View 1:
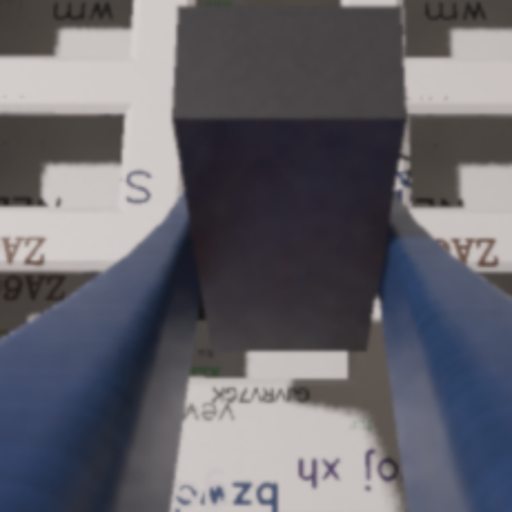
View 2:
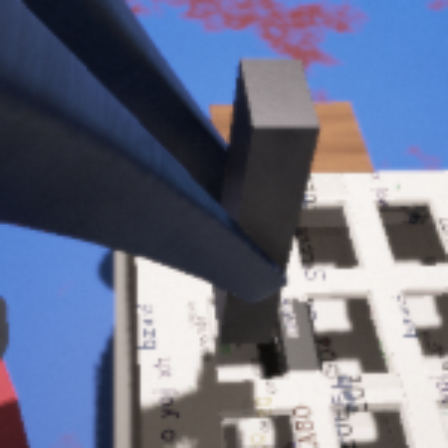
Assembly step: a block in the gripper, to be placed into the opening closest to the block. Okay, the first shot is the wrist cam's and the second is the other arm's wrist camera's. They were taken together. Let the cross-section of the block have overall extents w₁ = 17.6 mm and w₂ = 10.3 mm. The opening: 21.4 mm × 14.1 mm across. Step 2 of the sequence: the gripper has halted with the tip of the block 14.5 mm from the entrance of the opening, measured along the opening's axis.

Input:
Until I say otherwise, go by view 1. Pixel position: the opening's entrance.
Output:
[262, 321]

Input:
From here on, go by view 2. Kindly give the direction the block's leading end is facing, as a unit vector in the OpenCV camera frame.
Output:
[-0.10, 0.67, 0.73]

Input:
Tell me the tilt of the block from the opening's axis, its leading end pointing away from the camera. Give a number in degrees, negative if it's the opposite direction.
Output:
0

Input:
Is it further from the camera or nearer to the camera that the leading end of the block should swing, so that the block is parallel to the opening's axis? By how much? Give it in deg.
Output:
0°

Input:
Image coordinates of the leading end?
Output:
[239, 308]

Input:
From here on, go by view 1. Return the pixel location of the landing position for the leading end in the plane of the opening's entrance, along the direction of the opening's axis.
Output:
[290, 343]

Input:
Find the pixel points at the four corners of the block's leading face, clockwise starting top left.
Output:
[214, 266], [364, 266], [366, 351], [212, 351]

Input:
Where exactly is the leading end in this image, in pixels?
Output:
[289, 308]

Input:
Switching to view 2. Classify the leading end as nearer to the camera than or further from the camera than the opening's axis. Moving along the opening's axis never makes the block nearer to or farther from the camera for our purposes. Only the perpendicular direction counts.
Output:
nearer

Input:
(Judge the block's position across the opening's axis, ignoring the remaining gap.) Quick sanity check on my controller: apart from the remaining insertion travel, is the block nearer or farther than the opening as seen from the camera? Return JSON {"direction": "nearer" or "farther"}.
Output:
{"direction": "nearer"}

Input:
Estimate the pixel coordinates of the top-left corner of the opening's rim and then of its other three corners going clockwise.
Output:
[210, 300], [271, 297], [284, 375], [218, 379]

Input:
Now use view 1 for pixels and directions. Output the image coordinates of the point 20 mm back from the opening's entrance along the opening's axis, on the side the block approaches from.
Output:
[257, 268]

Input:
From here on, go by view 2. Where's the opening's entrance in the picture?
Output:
[246, 336]

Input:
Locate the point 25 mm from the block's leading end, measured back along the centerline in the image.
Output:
[254, 224]

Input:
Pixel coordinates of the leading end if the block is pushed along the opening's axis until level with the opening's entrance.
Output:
[234, 350]

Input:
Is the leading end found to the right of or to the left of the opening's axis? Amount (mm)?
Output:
2 mm left

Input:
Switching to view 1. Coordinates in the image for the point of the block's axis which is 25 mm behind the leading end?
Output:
[289, 220]
